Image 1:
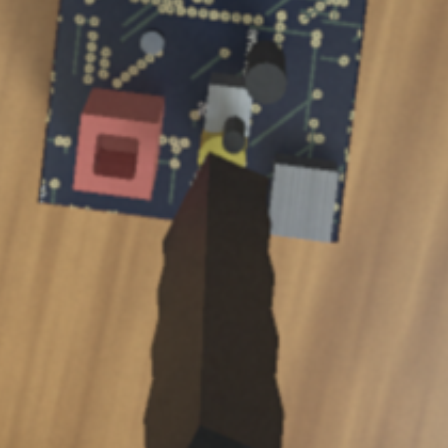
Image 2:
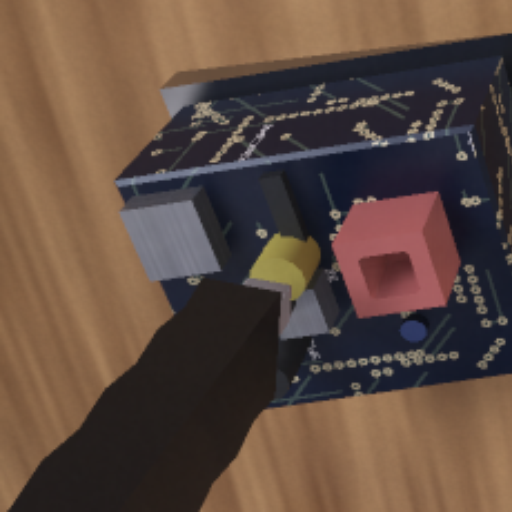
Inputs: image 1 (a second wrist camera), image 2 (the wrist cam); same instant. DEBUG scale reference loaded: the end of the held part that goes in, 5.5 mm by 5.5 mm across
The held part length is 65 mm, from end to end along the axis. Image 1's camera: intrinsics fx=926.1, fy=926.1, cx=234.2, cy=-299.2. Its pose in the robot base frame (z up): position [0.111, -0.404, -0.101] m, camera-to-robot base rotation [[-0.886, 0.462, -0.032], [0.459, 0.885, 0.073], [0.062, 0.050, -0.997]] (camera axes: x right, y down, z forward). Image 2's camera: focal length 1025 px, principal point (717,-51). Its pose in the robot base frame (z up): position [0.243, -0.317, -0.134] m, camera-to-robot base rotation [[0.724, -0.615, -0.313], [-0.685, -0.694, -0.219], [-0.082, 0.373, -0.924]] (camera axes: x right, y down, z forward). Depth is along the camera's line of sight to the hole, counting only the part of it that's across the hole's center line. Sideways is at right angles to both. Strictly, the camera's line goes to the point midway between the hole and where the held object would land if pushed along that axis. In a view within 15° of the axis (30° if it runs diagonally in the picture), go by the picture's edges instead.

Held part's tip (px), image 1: (215,175)
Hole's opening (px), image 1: (115,156)
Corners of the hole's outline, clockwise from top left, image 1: (96,132), (139,138), (135,180), (91,175)
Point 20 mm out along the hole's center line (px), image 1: (88,244)
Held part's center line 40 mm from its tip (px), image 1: (209,432)
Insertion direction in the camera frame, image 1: [0.04, -0.04, 1.00]
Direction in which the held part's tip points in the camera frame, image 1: [-0.01, -0.12, 0.99]
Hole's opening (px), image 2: (389,275)
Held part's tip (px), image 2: (269,299)
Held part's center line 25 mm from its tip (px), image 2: (149,459)
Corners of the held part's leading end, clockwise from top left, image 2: (247,276), (292,284), (290,322), (245,314)
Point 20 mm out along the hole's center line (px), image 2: (334,403)
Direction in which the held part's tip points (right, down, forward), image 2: [0.05, -0.29, 0.95]
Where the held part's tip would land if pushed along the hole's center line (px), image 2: (273,292)
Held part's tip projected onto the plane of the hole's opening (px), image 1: (216,170)
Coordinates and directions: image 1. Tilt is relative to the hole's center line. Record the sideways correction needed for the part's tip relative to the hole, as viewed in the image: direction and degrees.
Right, 3°
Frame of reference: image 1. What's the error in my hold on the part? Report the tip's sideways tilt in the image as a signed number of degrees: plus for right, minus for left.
-3°
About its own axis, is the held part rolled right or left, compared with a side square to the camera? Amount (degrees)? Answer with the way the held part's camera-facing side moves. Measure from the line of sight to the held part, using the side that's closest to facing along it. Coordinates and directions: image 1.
Right, 25°
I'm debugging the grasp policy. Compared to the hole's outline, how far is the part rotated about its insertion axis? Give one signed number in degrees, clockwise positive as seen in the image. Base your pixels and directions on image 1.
20°
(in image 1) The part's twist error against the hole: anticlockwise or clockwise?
The twist error is clockwise.
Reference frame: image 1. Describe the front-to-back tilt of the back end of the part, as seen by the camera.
Leaning away from the camera
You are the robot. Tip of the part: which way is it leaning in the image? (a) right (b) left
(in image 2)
a
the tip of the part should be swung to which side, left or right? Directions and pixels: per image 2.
left
